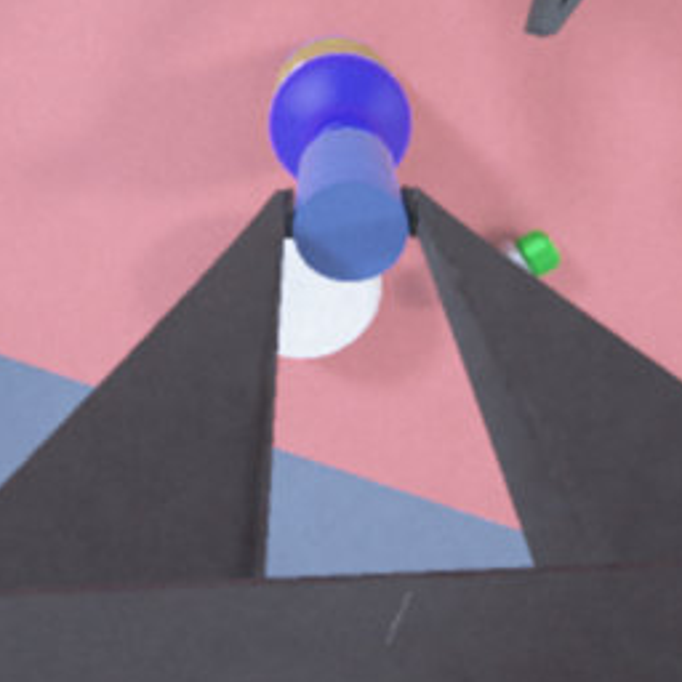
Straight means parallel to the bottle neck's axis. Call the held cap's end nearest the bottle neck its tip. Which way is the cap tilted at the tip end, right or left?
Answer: Right
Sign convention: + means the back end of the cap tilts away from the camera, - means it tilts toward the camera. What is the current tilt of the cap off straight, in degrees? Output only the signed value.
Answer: +5
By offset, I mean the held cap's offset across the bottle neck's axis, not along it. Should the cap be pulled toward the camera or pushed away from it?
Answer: pushed
